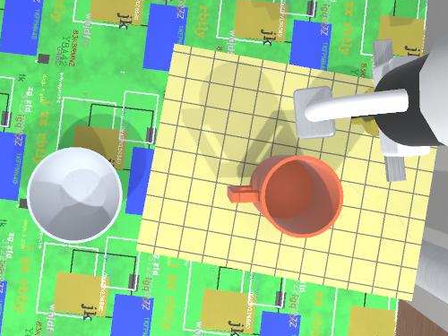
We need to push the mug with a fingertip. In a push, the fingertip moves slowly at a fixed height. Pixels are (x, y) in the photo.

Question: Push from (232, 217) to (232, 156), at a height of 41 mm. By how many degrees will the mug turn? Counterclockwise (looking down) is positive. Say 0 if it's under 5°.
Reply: -50

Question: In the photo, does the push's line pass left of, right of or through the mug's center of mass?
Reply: Left of it

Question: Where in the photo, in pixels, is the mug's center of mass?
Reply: (284, 191)

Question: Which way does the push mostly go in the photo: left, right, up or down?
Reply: up
